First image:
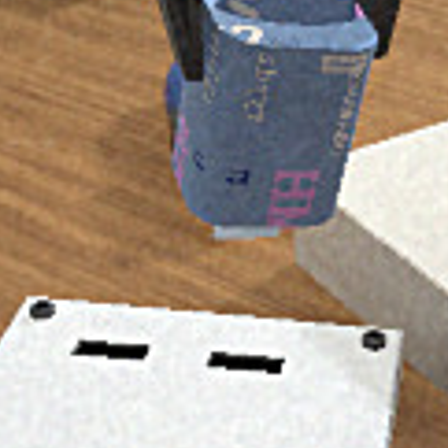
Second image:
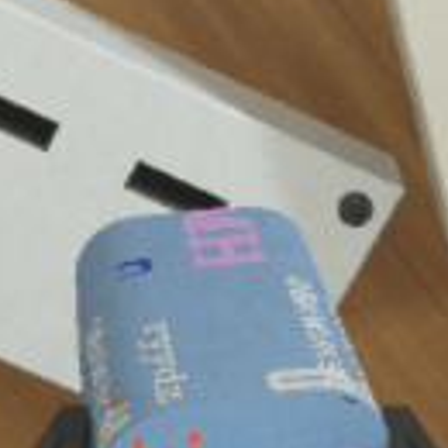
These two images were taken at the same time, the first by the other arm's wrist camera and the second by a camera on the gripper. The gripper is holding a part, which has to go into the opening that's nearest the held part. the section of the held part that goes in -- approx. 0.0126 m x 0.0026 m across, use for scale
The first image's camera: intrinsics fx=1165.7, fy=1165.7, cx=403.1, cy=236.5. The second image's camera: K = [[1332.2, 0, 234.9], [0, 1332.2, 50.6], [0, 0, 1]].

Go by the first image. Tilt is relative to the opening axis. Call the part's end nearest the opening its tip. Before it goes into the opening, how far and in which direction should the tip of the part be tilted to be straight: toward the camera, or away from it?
3° toward the camera

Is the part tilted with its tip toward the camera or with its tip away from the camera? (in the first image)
It's tilted 3° with its tip away from the camera.

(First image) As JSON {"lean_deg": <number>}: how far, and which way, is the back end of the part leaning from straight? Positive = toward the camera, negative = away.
{"lean_deg": 3}

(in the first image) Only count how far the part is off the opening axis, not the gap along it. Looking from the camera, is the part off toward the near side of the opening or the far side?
Far side

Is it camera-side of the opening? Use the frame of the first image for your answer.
No.

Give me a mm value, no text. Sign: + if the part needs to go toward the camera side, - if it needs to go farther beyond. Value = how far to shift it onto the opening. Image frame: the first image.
4

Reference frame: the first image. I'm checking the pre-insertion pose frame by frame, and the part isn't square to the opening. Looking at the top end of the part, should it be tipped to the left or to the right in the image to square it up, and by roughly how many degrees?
To the left, about 11°

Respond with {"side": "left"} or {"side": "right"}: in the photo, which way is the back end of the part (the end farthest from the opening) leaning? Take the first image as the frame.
{"side": "right"}

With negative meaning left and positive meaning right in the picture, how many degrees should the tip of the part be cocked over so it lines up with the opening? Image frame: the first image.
11°

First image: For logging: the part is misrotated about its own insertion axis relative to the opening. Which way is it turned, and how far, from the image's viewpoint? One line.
counterclockwise 27 degrees

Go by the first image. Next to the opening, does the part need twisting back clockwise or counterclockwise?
clockwise

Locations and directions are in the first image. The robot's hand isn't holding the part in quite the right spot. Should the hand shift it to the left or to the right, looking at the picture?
It should shift it to the left.
